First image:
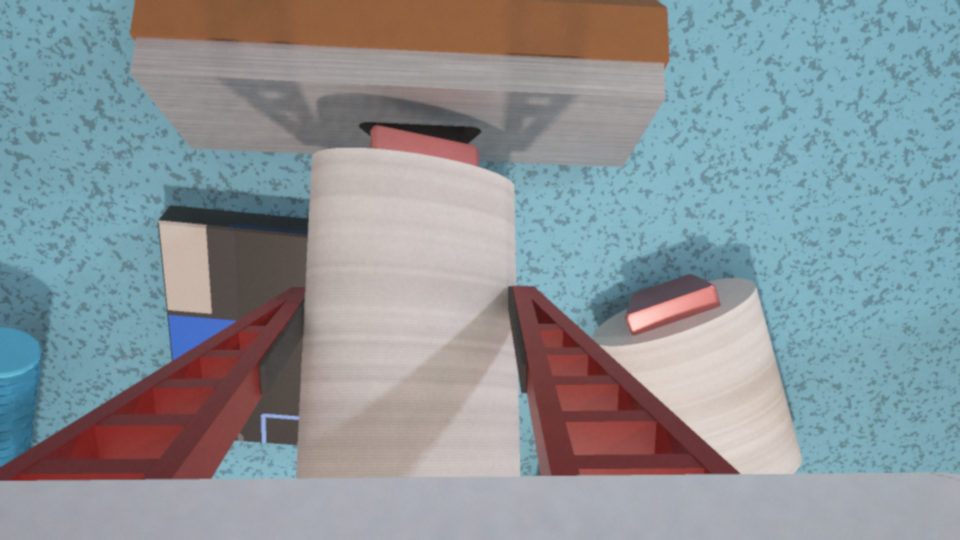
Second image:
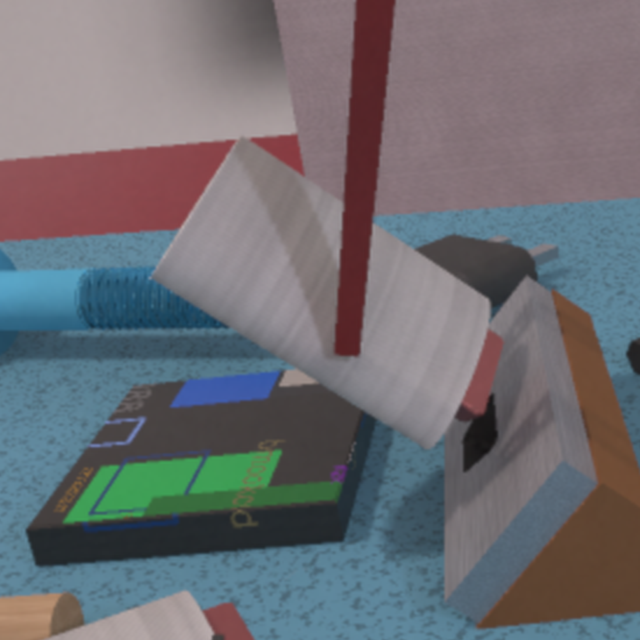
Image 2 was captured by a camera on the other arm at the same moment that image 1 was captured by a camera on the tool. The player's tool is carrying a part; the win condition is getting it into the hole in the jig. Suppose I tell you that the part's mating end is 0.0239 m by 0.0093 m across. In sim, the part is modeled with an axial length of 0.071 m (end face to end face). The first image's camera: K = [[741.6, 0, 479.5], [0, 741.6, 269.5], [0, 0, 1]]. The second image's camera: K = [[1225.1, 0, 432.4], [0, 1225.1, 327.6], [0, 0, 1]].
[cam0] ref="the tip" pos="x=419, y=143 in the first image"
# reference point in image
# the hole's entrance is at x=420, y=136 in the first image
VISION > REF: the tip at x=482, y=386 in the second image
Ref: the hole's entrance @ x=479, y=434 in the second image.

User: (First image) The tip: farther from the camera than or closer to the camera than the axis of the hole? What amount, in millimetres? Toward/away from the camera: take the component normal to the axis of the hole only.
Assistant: closer, 9.7 mm
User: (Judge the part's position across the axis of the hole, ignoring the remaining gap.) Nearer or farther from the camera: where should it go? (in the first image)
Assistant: farther
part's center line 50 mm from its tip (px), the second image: x=285, y=258
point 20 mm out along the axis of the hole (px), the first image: x=416, y=221
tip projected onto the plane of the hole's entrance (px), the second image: x=506, y=401
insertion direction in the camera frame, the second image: [0.82, 0.54, 0.19]
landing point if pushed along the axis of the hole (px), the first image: x=420, y=116
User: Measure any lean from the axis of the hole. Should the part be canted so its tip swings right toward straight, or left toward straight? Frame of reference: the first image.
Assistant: Right
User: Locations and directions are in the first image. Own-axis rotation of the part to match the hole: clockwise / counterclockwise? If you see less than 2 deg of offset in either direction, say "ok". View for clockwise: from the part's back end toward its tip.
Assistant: counterclockwise
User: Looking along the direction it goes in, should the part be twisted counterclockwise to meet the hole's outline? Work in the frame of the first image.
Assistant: Yes.
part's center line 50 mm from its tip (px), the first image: x=416, y=385
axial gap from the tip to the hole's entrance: 6.2 mm
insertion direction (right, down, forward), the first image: [0.03, -0.97, 0.25]
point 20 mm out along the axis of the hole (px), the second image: x=403, y=385
